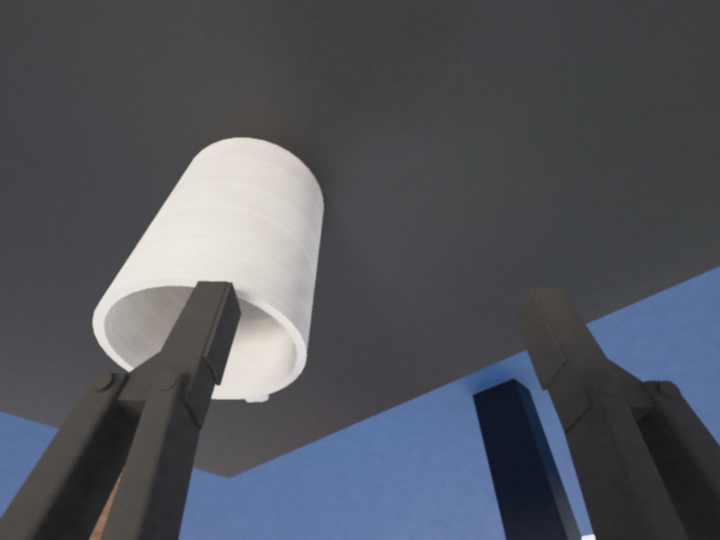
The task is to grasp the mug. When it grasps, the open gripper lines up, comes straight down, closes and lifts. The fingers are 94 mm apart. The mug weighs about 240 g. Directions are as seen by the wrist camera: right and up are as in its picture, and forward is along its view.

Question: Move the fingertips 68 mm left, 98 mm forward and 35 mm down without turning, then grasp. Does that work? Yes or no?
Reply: Yes

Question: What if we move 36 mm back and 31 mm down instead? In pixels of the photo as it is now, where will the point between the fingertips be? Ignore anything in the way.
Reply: (389, 444)

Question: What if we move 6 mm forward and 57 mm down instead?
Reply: (379, 463)
